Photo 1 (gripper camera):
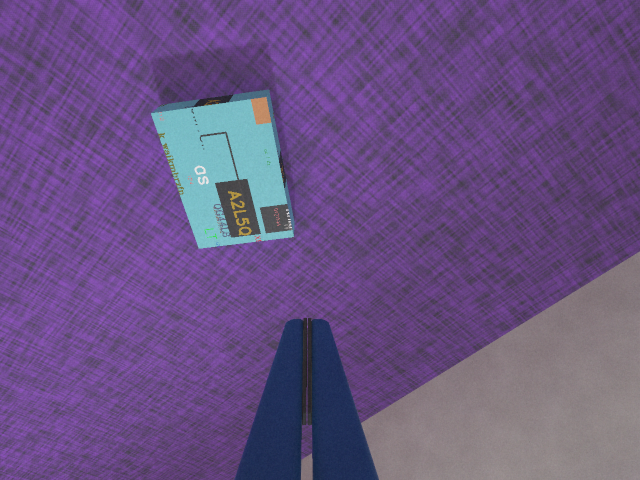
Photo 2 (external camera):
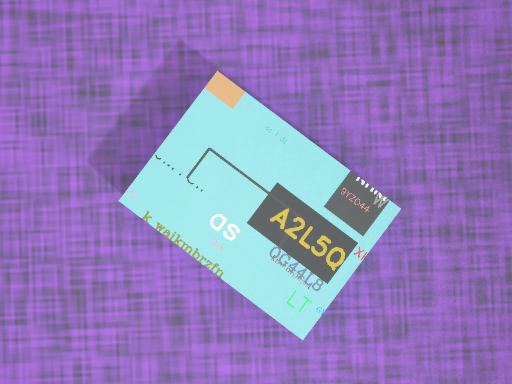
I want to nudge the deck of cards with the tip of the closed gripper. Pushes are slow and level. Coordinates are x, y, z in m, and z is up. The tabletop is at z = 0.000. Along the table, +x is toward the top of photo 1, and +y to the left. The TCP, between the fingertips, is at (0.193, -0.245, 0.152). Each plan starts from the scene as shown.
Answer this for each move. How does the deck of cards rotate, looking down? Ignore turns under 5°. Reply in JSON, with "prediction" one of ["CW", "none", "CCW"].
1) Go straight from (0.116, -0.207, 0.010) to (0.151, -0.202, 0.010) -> {"prediction": "none"}
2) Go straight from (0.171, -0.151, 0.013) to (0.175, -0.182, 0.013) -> {"prediction": "none"}
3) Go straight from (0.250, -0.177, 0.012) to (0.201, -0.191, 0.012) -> {"prediction": "none"}
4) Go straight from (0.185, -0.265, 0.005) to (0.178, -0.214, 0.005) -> {"prediction": "none"}
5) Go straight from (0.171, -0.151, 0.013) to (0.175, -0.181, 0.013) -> {"prediction": "none"}
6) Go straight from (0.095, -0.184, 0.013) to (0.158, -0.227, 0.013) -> {"prediction": "CCW"}
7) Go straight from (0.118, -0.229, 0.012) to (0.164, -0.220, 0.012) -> {"prediction": "CCW"}
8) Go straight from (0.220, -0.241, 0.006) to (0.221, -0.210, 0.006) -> {"prediction": "CCW"}
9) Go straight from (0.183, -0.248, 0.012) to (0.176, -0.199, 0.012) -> {"prediction": "none"}
